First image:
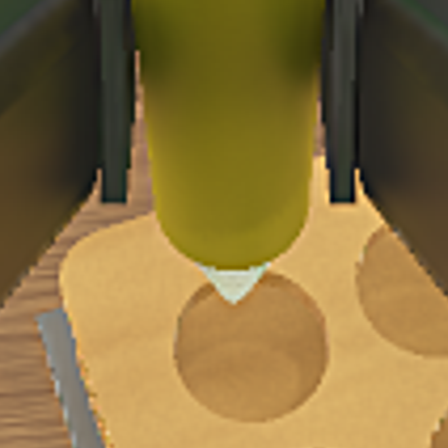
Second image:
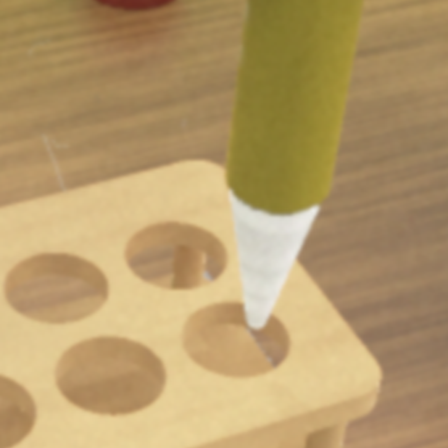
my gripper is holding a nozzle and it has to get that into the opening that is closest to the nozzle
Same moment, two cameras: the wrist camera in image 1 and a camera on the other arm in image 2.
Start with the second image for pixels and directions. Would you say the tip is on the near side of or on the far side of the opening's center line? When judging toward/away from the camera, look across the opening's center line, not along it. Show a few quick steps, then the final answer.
The second image: tip at [256, 321], opening at [235, 338]
The first image: tip at [234, 289], opening at [251, 344]
Let g be the gap along the axis, d the offset away from the second image's camera, and s the offset to the right in the second image
s ≈ 2.4 mm
In the second image it looks 2.6 mm out along the axis: 0.73 g + 0.69 d = 2.6
In the first image it looks 5.0 mm out along the axis: 0.28 g - 0.94 d + 0.19 s = 5.0
Solving: g = 6.3 mm, d = -2.9 mm
Final answer: near side

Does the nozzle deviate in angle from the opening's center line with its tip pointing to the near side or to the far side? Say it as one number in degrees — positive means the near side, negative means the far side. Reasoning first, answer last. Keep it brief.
If it were straight, the nozzle would be seen about 47° from end-on
It's seen about 47° from end-on
Its back end leans 47 - 47 = 0°
Final answer: 0

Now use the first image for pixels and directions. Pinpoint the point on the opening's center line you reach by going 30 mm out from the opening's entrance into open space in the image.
[254, 239]

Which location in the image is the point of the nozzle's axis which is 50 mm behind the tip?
[229, 66]

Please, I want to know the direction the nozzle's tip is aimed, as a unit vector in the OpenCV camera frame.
[0.01, 0.46, 0.89]

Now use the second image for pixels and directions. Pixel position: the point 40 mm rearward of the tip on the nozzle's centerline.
[293, 72]

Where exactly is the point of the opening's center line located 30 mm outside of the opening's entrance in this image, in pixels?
[258, 165]

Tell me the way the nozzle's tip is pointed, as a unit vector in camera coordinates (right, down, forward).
[-0.02, 0.71, 0.70]

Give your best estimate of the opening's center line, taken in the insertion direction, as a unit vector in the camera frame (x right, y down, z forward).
[-0.02, 0.72, 0.69]

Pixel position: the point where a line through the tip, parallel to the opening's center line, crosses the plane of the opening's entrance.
[251, 356]

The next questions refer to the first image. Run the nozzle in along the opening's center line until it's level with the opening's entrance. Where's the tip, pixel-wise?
[234, 310]
